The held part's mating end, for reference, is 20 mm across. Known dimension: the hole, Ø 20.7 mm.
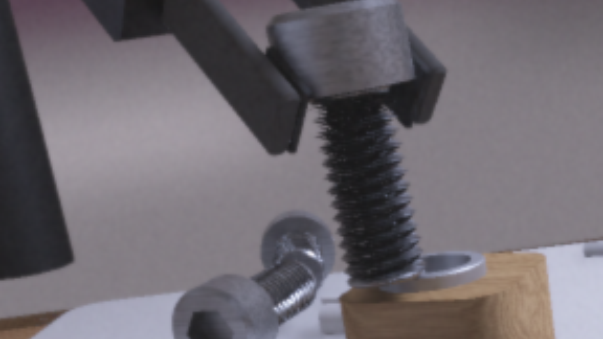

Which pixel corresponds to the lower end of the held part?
[387, 278]
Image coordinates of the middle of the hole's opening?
[430, 263]
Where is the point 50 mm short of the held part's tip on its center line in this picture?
[343, 64]
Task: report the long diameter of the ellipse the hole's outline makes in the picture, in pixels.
83 px
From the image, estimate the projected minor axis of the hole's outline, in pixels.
17 px
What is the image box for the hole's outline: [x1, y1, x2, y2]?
[389, 253, 471, 274]
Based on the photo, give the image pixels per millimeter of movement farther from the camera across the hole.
0.8
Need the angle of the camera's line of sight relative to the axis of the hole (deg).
78°
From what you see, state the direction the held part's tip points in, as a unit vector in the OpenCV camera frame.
[0.17, 0.94, 0.31]
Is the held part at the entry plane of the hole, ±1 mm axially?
Yes
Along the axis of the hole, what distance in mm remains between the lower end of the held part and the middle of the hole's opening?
0.6 mm
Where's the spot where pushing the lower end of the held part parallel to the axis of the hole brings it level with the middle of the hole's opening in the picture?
[387, 281]
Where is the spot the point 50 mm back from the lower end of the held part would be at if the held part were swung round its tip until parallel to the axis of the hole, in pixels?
[352, 63]
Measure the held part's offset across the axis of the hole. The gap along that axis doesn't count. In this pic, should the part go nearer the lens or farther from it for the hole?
Farther
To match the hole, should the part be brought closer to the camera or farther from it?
Farther
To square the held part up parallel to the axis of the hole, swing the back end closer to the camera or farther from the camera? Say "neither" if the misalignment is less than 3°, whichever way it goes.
neither
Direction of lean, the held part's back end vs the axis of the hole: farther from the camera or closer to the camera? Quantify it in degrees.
Farther, 2°
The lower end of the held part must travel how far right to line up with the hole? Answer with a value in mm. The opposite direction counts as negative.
11.0
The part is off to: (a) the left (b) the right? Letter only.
a
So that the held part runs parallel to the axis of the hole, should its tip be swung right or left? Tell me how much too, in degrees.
Left, 2°
